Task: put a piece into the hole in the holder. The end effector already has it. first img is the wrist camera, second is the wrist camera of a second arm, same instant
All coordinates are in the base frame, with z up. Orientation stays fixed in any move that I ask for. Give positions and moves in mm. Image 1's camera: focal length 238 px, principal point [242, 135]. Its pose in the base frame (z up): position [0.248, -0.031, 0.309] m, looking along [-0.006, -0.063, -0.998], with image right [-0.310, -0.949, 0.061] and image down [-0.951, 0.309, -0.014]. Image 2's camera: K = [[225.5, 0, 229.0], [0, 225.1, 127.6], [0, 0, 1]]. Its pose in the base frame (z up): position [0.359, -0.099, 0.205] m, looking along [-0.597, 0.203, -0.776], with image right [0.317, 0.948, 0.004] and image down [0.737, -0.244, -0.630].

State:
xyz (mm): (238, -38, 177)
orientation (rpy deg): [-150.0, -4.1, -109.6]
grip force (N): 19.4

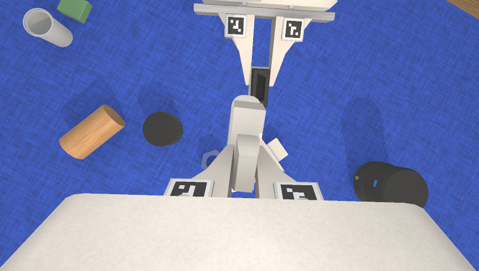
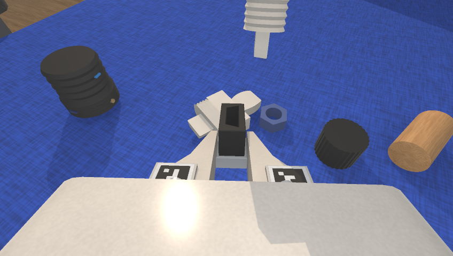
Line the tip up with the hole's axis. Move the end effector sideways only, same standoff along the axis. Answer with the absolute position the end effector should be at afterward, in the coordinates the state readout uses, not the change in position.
(255, -60, 185)

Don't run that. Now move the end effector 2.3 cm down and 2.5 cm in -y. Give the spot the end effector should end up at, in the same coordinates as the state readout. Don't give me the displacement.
(238, -63, 154)
